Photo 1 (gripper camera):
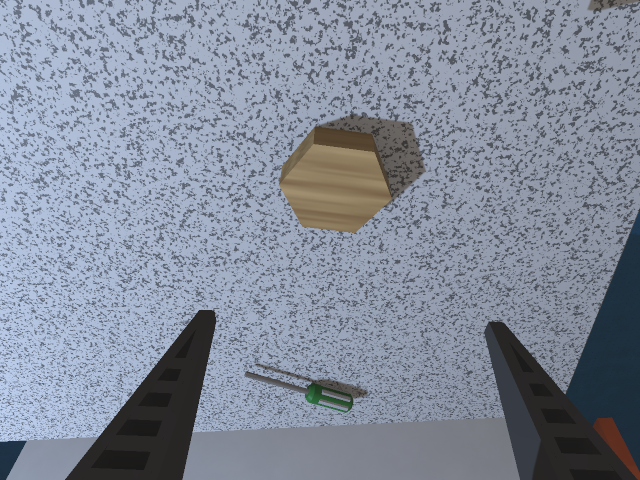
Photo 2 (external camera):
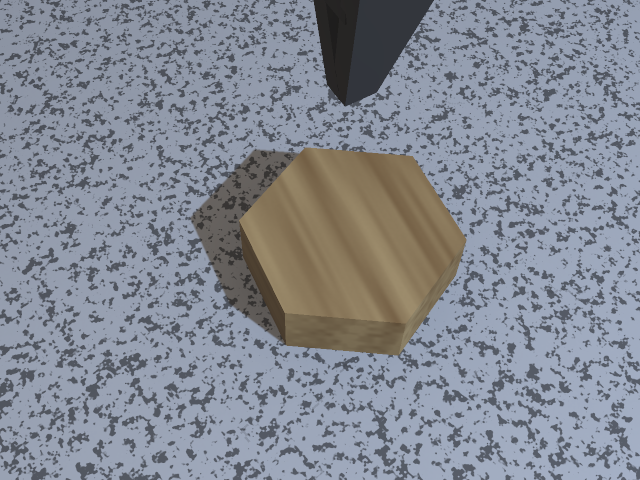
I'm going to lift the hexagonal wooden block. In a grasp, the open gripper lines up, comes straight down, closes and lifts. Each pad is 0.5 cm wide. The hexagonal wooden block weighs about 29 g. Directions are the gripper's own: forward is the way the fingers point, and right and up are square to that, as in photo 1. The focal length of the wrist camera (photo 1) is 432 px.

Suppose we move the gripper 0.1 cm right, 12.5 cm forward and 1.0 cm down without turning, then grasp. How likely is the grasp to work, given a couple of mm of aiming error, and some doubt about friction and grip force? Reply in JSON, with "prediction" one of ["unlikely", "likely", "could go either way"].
{"prediction": "could go either way"}

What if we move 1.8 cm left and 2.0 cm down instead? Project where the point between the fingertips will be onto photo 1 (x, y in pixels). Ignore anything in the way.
(292, 358)

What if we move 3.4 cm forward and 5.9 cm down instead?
(338, 345)

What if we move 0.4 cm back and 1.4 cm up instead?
(355, 299)

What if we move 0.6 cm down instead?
(349, 333)
